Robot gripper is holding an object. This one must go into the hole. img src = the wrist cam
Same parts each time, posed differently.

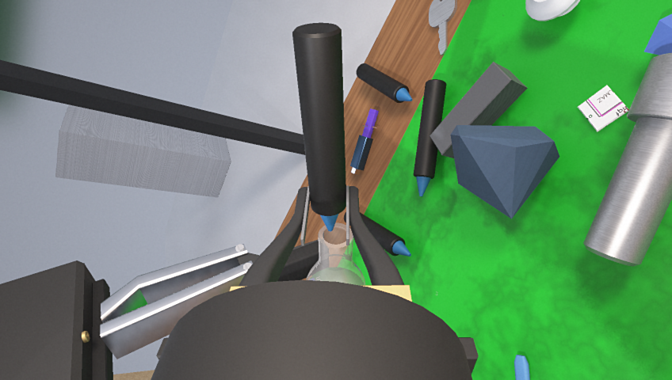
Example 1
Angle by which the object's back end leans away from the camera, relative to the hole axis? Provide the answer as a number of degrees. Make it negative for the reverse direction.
1.2
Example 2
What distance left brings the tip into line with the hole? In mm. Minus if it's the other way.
-2.6
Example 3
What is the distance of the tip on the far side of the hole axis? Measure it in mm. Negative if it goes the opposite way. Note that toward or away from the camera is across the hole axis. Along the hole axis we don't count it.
3.3
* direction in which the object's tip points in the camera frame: [0.04, 0.79, 0.61]

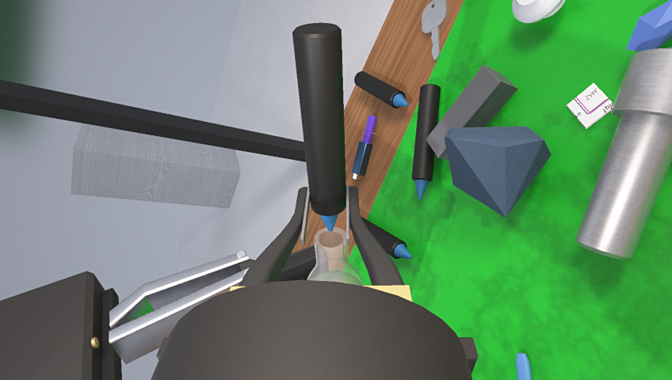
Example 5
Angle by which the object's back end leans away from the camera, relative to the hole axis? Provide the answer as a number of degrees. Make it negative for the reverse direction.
0.0
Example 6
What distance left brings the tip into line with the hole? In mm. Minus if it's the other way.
0.0
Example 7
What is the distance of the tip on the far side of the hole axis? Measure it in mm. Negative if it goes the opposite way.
0.0
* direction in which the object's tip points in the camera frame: [0.04, 0.79, 0.61]

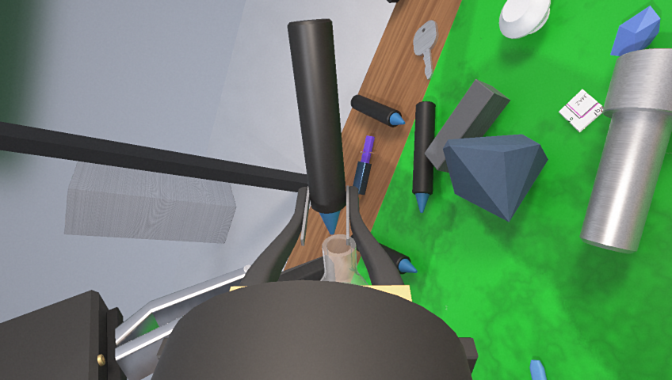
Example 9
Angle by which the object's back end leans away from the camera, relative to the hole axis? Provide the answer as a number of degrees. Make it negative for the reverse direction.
5.7
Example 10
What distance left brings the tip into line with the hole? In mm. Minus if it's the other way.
-2.9
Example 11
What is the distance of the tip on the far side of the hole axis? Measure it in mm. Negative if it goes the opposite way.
-3.2
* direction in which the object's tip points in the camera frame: [0.08, 0.89, 0.45]

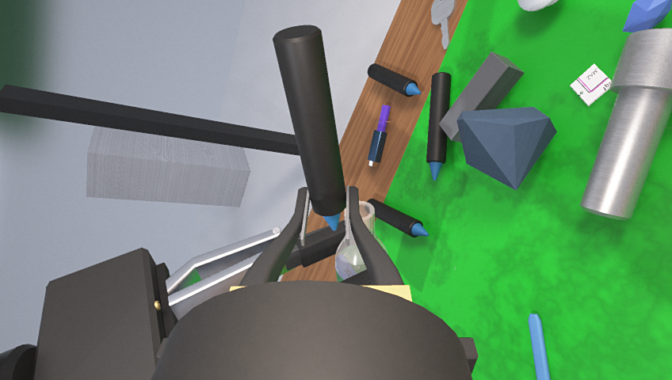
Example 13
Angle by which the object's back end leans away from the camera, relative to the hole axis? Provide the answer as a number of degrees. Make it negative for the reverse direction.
-0.7
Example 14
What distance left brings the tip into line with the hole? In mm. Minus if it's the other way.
-13.5
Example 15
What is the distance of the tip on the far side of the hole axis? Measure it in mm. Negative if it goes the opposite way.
-24.4
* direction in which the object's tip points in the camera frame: [0.13, 0.77, 0.62]

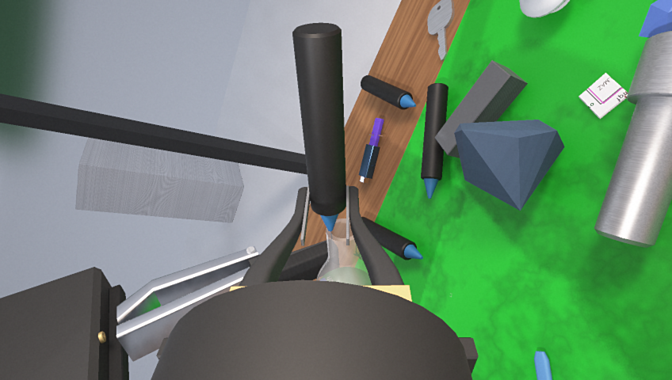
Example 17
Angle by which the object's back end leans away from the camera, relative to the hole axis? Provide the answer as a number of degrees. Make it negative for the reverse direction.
-2.4
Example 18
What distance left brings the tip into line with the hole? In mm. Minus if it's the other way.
-6.3
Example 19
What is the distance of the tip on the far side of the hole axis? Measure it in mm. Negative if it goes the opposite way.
0.3
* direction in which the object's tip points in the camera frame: [0.04, 0.79, 0.61]

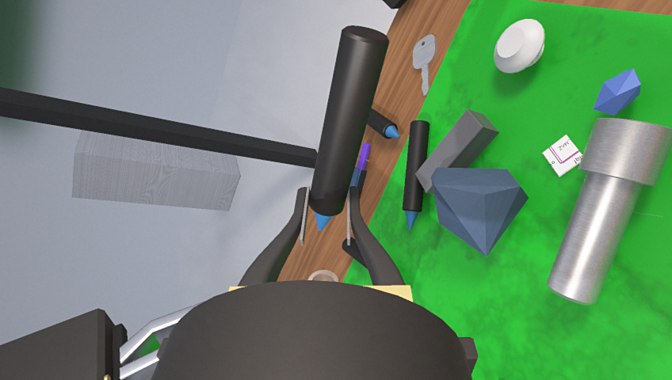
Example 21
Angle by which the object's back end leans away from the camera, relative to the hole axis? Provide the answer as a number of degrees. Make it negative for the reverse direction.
-1.8
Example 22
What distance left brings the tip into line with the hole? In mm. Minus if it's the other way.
1.2
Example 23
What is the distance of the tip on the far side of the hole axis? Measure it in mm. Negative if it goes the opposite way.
2.6
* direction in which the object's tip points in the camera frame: [-0.19, 0.78, 0.60]

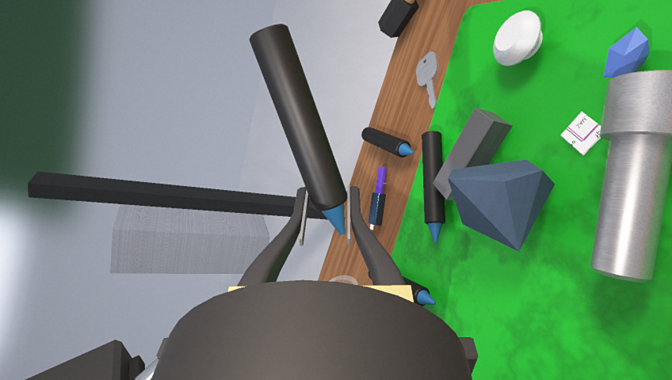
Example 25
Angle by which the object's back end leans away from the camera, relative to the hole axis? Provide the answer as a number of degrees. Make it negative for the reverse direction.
14.2
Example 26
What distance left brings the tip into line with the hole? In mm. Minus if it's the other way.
5.5
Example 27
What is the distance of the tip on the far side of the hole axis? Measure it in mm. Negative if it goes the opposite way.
-1.0
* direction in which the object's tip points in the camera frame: [0.33, 0.91, 0.24]

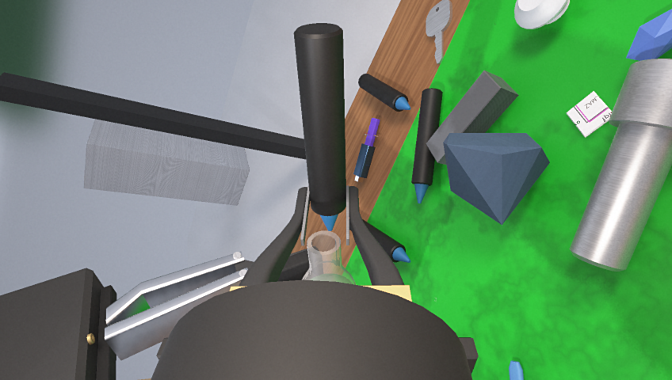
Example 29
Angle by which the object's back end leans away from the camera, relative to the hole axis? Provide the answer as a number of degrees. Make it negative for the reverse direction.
-0.3
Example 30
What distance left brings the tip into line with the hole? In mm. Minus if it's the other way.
3.6
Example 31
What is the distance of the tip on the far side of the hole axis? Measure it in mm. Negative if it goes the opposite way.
0.1
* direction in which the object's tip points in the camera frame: [0.03, 0.79, 0.61]
